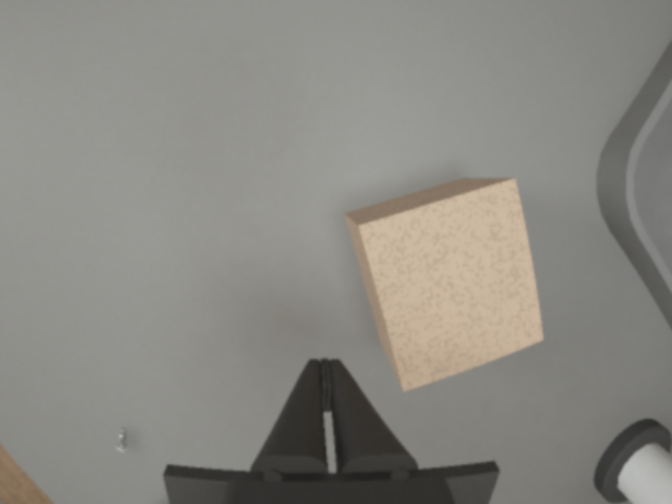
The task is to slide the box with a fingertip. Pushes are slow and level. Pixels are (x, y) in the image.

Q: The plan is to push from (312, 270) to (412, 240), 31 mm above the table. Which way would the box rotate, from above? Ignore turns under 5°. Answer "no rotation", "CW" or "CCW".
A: CW

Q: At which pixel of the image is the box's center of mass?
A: (440, 273)

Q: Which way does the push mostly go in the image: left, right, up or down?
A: right
